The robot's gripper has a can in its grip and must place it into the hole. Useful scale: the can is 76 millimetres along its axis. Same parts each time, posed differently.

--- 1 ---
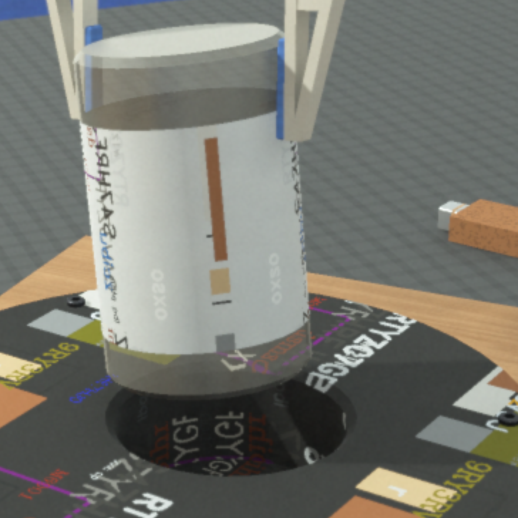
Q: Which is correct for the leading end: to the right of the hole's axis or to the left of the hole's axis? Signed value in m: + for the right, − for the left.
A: -0.0047

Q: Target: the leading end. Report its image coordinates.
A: (209, 368)

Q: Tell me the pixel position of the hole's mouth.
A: (229, 414)

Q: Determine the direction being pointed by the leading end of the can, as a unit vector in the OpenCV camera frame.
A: [0.11, 0.96, 0.27]

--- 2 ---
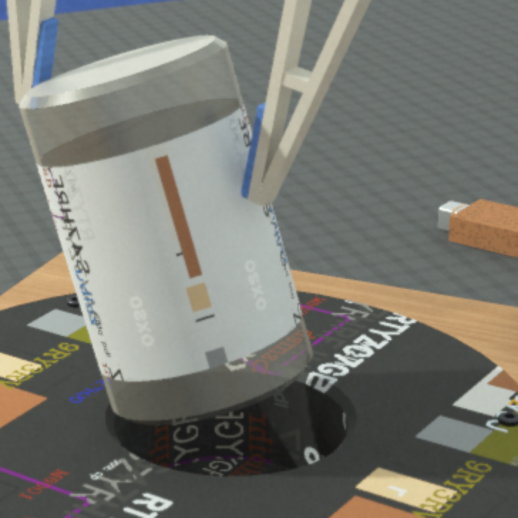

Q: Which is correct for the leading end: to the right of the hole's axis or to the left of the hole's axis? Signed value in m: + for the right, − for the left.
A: -0.0037

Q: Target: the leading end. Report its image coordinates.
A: (213, 385)

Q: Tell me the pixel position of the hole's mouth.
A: (229, 414)

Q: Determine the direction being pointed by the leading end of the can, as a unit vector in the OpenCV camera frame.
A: [0.29, 0.93, 0.22]

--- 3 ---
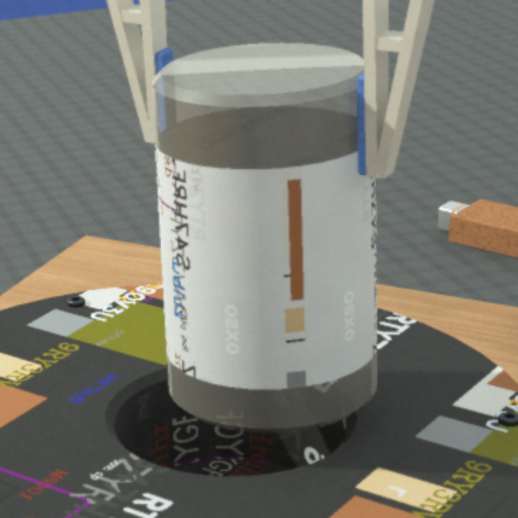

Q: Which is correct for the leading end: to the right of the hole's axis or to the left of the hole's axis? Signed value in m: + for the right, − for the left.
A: 0.0097

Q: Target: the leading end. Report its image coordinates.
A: (272, 391)

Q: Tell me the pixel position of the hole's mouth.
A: (229, 414)

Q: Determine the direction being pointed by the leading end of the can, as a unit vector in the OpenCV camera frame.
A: [0.08, 0.93, 0.36]

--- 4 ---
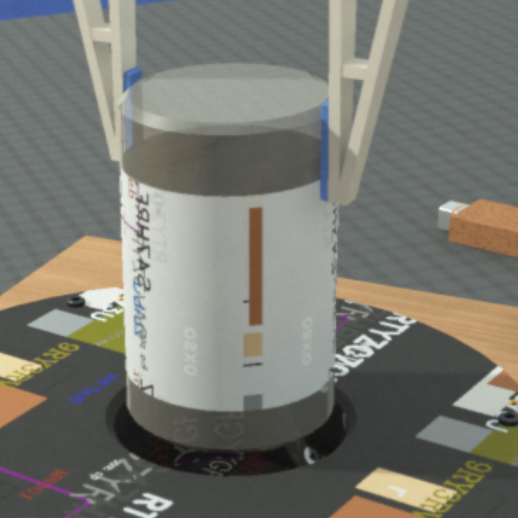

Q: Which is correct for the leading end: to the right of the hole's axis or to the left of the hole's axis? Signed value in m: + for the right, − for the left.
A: 0.0000

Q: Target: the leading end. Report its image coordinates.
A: (229, 408)

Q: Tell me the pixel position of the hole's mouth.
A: (229, 414)

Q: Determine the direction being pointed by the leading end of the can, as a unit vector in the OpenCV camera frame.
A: [0.05, 0.92, 0.40]

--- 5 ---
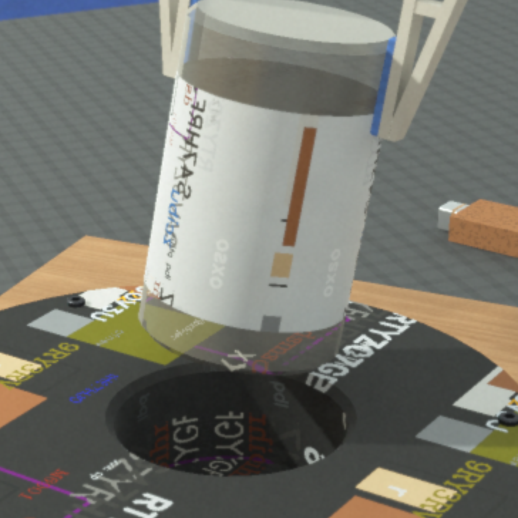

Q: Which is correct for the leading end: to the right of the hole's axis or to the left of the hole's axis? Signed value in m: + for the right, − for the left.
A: 0.0018

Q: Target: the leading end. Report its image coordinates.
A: (237, 337)

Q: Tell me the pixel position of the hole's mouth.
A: (229, 414)

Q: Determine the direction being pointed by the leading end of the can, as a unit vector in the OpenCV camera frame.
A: [-0.12, 0.93, 0.36]

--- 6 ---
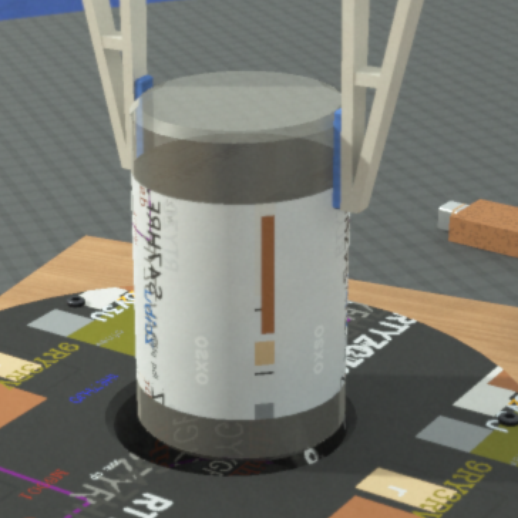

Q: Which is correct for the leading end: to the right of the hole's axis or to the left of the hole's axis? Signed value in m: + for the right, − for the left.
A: 0.0024

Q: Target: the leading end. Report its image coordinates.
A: (240, 416)

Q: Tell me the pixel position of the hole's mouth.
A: (229, 414)

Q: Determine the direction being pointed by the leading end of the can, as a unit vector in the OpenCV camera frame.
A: [0.05, 0.92, 0.39]
